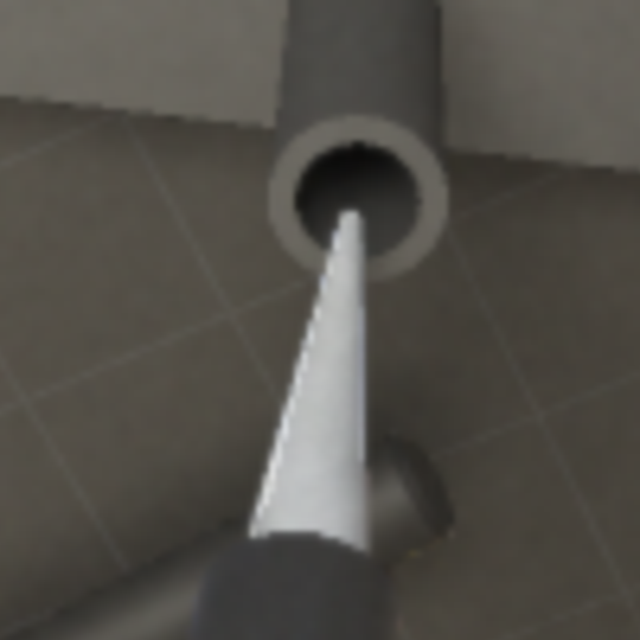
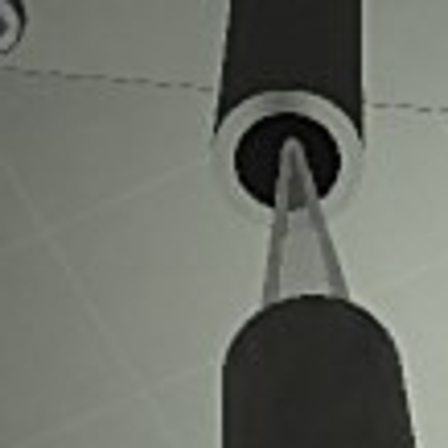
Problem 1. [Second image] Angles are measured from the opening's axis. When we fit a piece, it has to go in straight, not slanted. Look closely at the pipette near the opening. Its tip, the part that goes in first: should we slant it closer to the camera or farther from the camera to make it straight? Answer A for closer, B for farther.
A
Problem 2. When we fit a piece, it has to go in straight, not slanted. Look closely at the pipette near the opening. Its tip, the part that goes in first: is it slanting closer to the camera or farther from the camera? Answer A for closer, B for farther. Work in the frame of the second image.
B
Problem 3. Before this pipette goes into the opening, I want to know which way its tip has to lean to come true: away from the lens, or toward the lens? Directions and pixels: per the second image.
Toward the lens
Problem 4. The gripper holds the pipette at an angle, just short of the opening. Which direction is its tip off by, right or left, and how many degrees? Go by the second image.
Left, 2 degrees
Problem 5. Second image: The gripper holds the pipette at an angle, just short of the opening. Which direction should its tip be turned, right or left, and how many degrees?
Right, 2 degrees
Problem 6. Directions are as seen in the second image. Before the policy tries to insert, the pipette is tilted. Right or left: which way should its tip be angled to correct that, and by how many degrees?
Right, 2 degrees
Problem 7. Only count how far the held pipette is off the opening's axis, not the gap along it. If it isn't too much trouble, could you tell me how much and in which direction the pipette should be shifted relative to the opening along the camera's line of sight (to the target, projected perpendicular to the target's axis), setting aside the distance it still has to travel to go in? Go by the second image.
1.3 mm away from the camera
